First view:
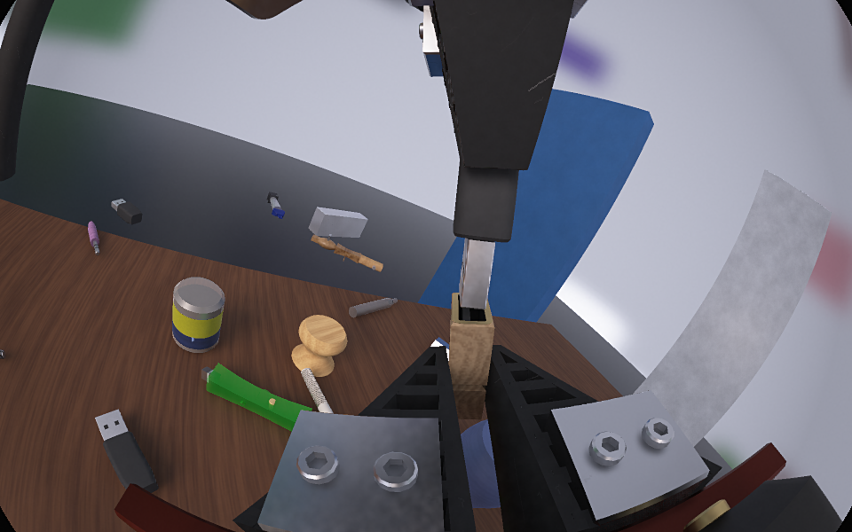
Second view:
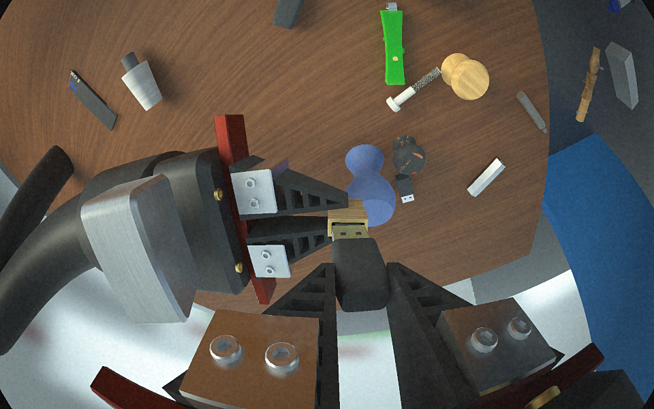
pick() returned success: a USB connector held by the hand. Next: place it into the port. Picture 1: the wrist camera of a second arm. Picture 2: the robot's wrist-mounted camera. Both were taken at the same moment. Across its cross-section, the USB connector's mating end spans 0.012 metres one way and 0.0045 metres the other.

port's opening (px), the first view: (471, 306)
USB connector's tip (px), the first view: (471, 298)
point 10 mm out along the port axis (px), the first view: (474, 256)
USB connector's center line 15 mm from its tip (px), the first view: (481, 218)
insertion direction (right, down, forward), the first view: [-0.01, 0.96, 0.28]
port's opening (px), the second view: (348, 228)
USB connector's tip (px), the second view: (348, 230)
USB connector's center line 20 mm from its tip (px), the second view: (357, 266)
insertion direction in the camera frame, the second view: [0.01, -0.36, 0.93]
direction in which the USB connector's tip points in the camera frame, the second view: [-0.05, -0.43, 0.90]
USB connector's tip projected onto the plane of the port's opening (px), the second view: (347, 228)
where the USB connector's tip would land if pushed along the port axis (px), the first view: (470, 306)

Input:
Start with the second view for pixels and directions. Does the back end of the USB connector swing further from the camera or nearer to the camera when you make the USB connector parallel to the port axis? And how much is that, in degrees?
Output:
4.9° nearer

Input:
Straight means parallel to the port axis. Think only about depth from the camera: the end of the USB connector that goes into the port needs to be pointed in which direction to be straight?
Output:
Away from the camera

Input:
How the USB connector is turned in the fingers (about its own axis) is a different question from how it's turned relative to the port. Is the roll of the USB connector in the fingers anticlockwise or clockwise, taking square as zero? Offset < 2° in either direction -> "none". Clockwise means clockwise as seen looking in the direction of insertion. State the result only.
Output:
none

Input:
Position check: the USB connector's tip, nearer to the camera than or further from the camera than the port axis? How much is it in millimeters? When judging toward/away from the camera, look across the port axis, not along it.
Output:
0.1 mm nearer

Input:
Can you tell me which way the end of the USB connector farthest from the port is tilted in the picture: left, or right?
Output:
Right

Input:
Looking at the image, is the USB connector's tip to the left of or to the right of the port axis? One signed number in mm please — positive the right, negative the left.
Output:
0.0
